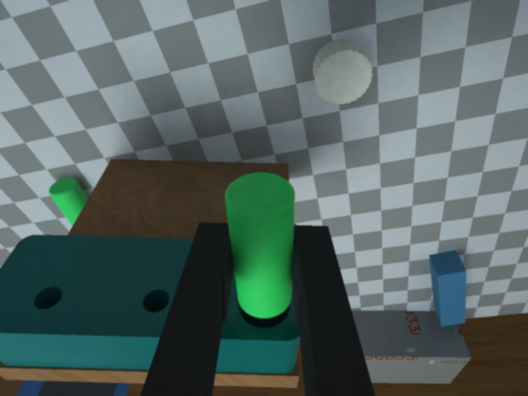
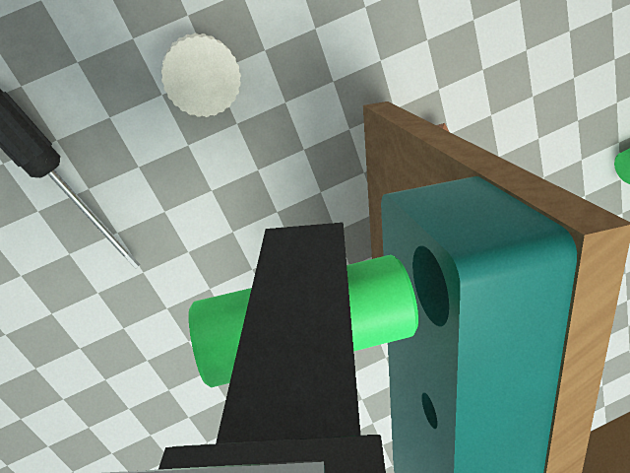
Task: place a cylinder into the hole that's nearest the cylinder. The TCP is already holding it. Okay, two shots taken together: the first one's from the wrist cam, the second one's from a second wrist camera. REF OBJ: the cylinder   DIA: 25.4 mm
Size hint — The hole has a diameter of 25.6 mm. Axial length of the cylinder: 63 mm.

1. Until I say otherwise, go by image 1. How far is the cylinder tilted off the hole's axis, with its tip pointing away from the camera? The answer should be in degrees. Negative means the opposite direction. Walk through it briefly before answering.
Tip at (264, 295)
50 mm back along its center line: (261, 217)
If it were straight, that would be at (267, 222)
The difference has a component of 4.6 px away from the camera
At about 1.88 px/mm, that's 4.6 / 1.88 = 2.4 mm
Its rear end leans asin(2.4 / 50) = 3° that way, so its tip points toward the camera
Final answer: -3
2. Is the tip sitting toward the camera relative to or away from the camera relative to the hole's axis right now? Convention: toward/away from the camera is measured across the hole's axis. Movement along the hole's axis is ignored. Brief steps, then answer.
Image 1: tip at (264, 295), hole at (264, 303)
Image 2: tip at (404, 294), hole at (429, 285)
Let g be the gap along the axis, d the offset away from image 1's camera, and s the offset to the right in image 1
s ≈ 0.1 mm
In image 1 it looks 3.6 mm out along the axis: 0.52 g + 0.85 d = 3.6
In image 2 it looks 8.0 mm out along the axis: 0.93 g + 0.29 d - 0.22 s = 8.0
Solving: g = 9.0 mm, d = -1.3 mm
Final answer: Toward
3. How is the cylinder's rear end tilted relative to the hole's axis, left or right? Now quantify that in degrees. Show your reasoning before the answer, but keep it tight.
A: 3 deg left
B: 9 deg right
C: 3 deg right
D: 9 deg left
Tip at (264, 295)
50 mm back along its center line: (261, 217)
If it were straight, that would be at (267, 222)
The difference has a component of 6.4 px left
At about 2.63 px/mm, that's 6.4 / 2.63 = 2.4 mm
Its rear end leans asin(2.4 / 50) = 3° that way, so its tip points right
Final answer: A
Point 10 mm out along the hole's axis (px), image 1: (264, 292)
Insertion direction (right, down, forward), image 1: [-0.02, 0.74, 0.67]
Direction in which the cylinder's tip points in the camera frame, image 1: [0.03, 0.77, 0.63]
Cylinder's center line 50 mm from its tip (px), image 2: (243, 333)
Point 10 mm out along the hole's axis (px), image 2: (399, 293)
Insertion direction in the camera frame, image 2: [0.96, -0.20, 0.17]
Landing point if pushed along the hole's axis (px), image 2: (431, 287)
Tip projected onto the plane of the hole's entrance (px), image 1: (264, 306)
